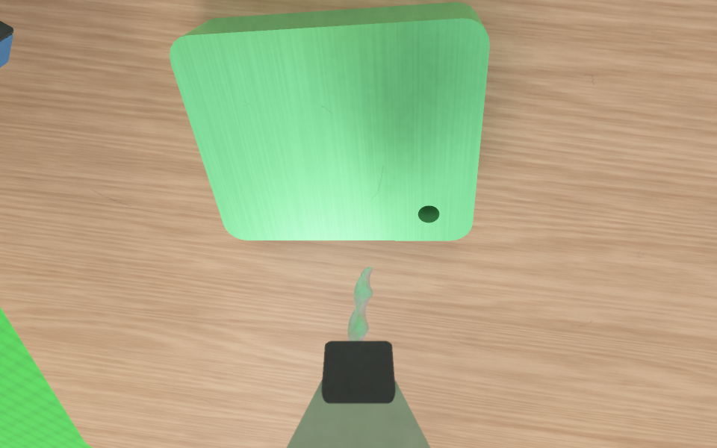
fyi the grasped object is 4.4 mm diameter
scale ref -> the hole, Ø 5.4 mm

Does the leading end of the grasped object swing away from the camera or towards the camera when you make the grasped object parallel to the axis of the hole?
towards
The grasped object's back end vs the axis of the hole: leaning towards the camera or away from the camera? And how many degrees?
6° towards
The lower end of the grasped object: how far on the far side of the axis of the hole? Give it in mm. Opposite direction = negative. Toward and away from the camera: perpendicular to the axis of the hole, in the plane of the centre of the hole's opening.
+7.3
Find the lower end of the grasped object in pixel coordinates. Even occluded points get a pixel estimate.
[366, 272]
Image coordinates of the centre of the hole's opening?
[428, 214]
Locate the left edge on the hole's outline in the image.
[418, 213]
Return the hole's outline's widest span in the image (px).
21
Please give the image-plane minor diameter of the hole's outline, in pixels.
17
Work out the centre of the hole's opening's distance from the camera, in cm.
11.1 cm
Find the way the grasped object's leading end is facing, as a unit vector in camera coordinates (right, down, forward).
[0.10, -0.51, 0.85]
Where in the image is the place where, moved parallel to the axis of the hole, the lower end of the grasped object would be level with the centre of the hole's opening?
[371, 234]
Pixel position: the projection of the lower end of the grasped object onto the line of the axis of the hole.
[430, 252]
